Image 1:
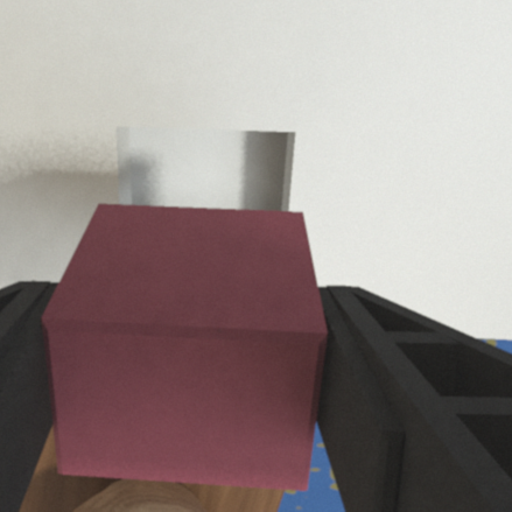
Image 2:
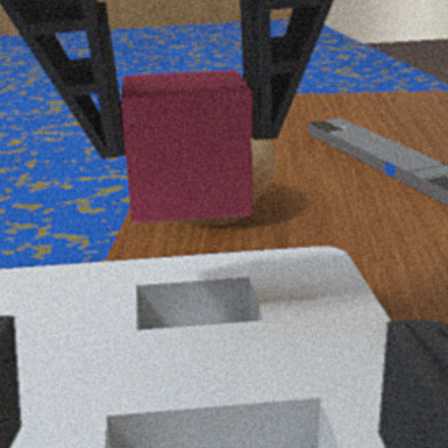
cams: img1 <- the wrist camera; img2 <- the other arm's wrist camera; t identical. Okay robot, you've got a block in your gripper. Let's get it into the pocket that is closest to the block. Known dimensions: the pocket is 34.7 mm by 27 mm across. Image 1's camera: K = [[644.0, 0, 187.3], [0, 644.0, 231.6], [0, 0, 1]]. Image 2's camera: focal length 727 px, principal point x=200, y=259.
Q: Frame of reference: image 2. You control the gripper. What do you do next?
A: It's lined up and straight, so slide it straight in.
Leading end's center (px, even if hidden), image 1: x=198, y=271
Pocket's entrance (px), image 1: x=203, y=193
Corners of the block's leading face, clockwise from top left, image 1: x=105, y=206, x=296, y=214, x=285, y=331, x=111, y=322
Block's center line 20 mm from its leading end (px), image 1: x=189, y=345
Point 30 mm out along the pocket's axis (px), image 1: x=194, y=266
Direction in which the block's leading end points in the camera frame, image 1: [0.08, -0.44, 0.89]
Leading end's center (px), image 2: x=189, y=204
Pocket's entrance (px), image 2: x=196, y=302
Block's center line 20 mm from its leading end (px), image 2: x=185, y=132
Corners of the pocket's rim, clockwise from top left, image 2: x=135, y=285, x=249, y=276, x=263, y=320, x=136, y=330
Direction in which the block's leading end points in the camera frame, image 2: [0.03, 0.90, 0.43]
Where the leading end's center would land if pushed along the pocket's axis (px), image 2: x=193, y=300
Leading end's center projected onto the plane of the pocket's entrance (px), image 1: x=207, y=199
